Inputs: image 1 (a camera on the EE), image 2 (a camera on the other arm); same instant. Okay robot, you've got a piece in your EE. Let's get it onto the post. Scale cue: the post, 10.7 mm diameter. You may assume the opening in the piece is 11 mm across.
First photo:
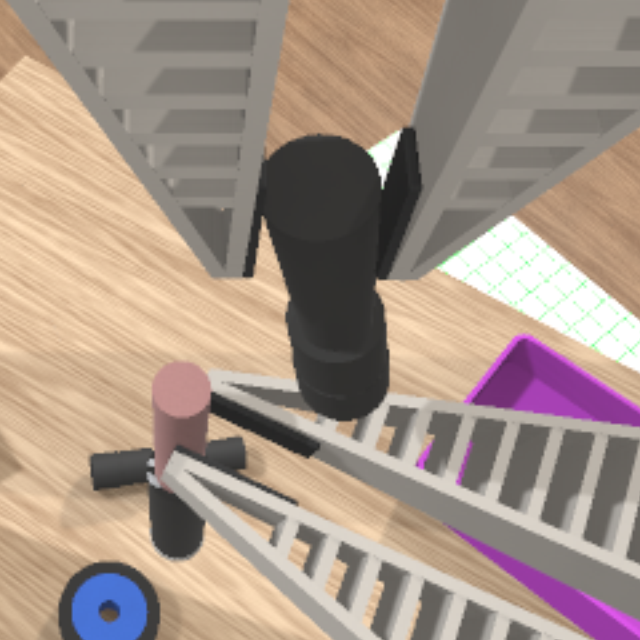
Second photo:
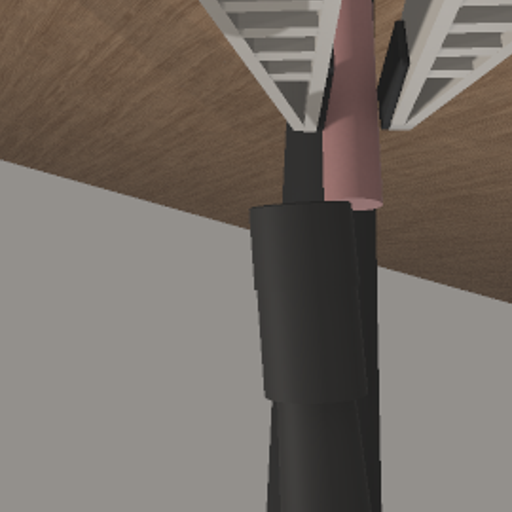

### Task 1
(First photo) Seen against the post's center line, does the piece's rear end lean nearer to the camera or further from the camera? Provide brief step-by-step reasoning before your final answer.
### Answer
Leading end at x=343, y=377
50 mm back along its center line: x=327, y=252
If it were straight, that would be at x=392, y=247
The difference has a component of 15.8 px nearer to the camera
At about 6.47 px/mm, that's 15.8 / 6.47 = 2.4 mm
Its rear end leans asin(2.4 / 50) = 3° that way, so its leading end points further from the camera
So: nearer
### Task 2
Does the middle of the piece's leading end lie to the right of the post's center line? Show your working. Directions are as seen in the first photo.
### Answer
Leading end at x=343, y=377, post at x=181, y=388
Gap along the axis ≈ 5.9 mm
Pushed straight on, it lands at x=338, y=389
Its miss has a component of 153.9 px to the right
Scale that way ≈ 5.65 px/mm
Offset = 153.9 / 5.65 = 27.2 mm
So: yes
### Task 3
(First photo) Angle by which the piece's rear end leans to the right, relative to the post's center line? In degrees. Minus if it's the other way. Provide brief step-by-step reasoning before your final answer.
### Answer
Leading end at x=343, y=377
50 mm back along its center line: x=327, y=252
If it were straight, that would be at x=392, y=247
The difference has a component of 63.7 px to the left
At about 7.53 px/mm, that's 63.7 / 7.53 = 8.5 mm
Its rear end leans asin(8.5 / 50) = 10° that way, so its leading end points to the right
So: -10
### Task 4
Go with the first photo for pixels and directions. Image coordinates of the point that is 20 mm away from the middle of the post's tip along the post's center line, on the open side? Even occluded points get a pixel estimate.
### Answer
x=182, y=346
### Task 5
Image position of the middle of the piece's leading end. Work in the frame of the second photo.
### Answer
x=299, y=204
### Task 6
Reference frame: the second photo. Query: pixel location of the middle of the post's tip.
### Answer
x=353, y=204
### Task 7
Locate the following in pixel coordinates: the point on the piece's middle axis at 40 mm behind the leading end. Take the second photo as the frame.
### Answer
x=323, y=485
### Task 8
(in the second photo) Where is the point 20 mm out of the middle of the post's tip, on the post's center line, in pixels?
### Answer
x=357, y=316
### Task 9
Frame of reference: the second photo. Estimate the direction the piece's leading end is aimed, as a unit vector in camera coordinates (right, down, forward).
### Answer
[-0.05, -0.97, 0.22]
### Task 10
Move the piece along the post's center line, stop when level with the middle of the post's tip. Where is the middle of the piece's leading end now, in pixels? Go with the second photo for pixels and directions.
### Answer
x=299, y=167
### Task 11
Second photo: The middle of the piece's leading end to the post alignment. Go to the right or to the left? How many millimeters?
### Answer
right, 8.9 mm
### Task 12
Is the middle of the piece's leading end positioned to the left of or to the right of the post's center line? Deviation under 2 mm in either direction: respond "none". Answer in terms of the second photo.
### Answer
left
